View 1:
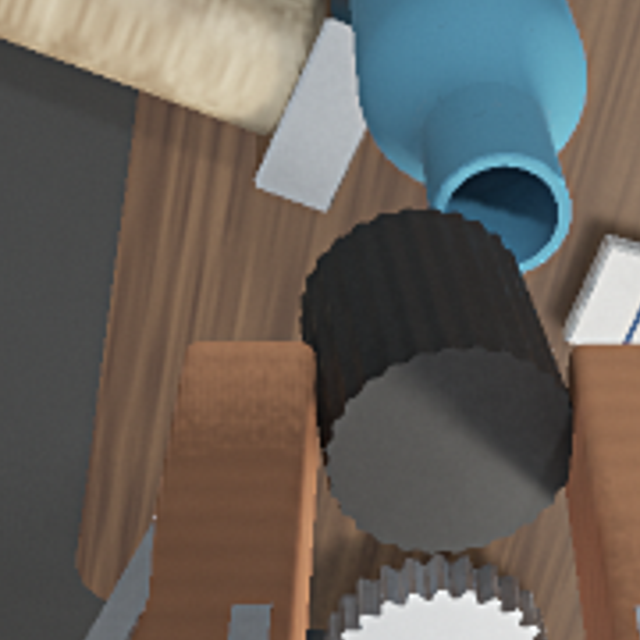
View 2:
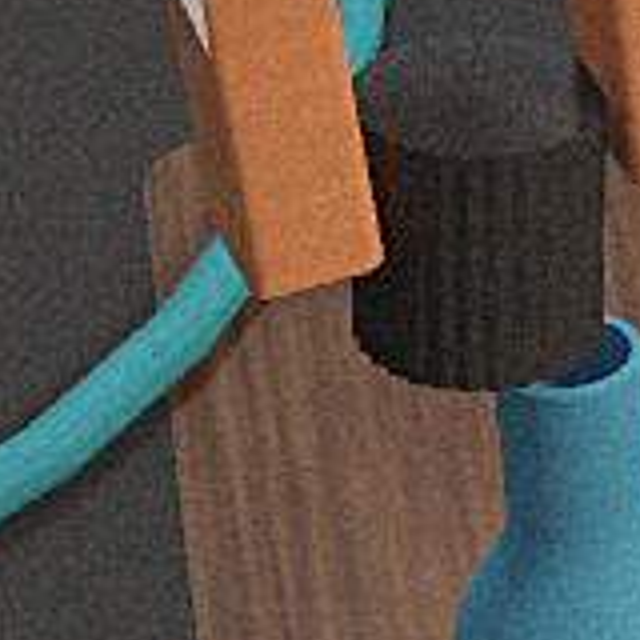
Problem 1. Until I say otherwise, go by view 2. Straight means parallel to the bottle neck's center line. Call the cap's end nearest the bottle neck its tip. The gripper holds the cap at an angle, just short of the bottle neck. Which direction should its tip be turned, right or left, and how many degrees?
Right, 4.9 degrees
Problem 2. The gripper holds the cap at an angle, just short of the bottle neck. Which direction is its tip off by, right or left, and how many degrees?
Left, 4.9 degrees
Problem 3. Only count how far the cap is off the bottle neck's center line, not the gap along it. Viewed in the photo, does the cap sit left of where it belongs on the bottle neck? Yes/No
Yes
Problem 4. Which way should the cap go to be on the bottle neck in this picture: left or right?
right
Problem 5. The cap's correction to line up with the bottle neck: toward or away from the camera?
Away
